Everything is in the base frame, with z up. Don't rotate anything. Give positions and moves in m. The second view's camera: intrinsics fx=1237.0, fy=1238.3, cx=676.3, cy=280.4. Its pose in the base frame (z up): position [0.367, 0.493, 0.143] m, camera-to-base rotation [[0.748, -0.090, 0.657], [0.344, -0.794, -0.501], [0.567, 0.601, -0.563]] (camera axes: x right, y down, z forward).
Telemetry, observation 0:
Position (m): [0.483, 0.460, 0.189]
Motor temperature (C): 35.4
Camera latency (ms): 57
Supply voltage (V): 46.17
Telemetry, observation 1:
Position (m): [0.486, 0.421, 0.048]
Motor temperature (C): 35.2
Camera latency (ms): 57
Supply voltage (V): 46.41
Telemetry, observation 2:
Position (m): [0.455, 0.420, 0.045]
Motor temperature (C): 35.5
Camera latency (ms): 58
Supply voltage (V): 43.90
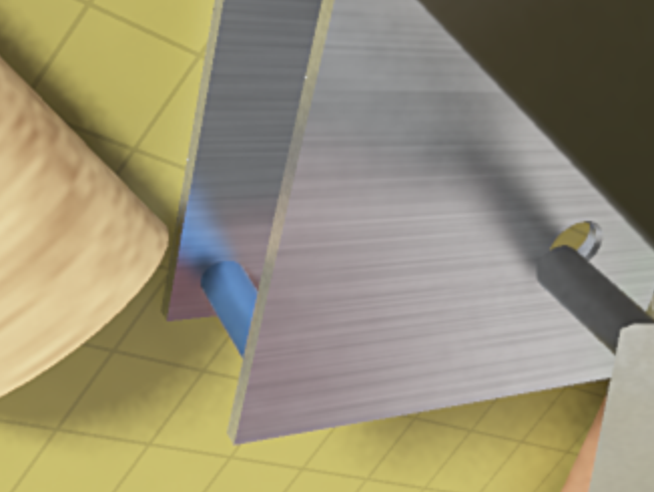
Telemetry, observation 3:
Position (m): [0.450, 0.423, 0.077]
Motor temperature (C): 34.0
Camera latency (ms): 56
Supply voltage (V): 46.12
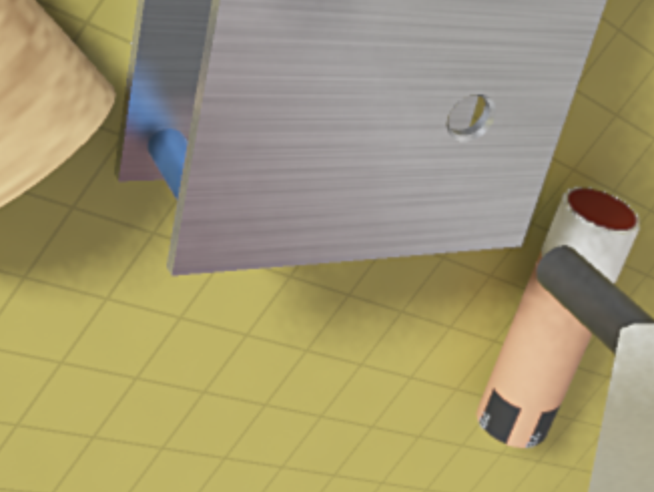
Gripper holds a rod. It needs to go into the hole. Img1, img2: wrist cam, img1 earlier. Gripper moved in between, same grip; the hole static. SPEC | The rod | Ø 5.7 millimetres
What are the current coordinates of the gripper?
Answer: [0.450, 0.423, 0.077]

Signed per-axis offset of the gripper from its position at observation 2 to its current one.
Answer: [-0.005, 0.003, 0.032]

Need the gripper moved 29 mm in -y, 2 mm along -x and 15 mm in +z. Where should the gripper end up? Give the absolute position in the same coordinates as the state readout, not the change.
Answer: [0.448, 0.394, 0.092]
